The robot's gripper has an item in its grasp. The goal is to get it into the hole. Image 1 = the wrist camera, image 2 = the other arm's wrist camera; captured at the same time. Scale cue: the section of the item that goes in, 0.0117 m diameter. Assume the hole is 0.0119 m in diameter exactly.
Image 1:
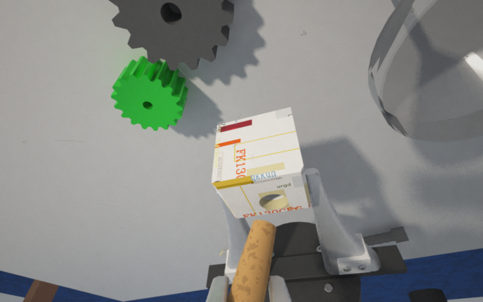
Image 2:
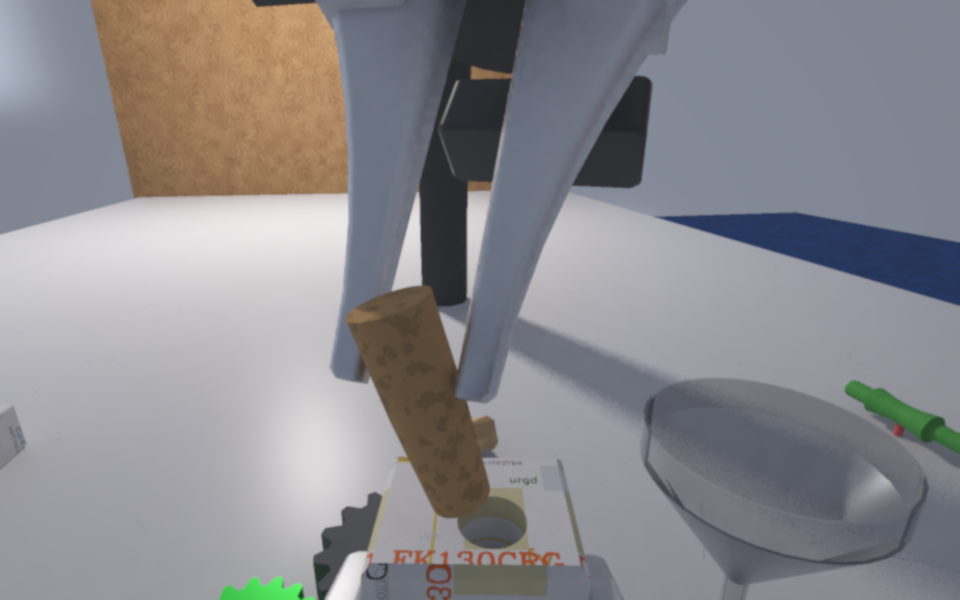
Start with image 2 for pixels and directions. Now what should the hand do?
Tilt the item's tail end 17° to the right, pivoting on its tip. Shift the item 5.2 mm to the right and 3.2 mm away from the viewer. Then slide it straight in.
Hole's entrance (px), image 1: (273, 202)
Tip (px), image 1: (264, 225)
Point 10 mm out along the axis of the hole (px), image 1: (275, 224)
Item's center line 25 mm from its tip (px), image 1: (247, 293)
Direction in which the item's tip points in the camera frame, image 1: [0.29, -0.76, 0.59]
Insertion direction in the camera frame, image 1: [0.00, -0.73, 0.68]
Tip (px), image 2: (461, 495)
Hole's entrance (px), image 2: (492, 520)
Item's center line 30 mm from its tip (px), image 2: (397, 325)
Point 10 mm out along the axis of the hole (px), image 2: (493, 471)
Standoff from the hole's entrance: 8.0 mm
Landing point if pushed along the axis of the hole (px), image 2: (461, 535)
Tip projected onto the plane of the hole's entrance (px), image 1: (263, 207)
